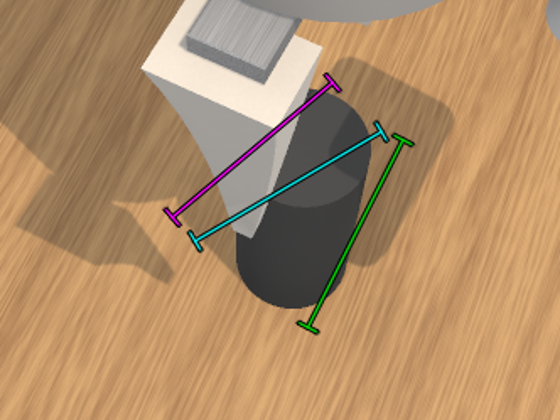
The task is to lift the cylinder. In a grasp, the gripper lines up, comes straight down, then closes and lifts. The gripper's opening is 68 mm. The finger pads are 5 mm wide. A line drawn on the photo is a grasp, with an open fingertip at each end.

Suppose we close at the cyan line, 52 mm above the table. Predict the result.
It's held firmly, and lifts cleanly.
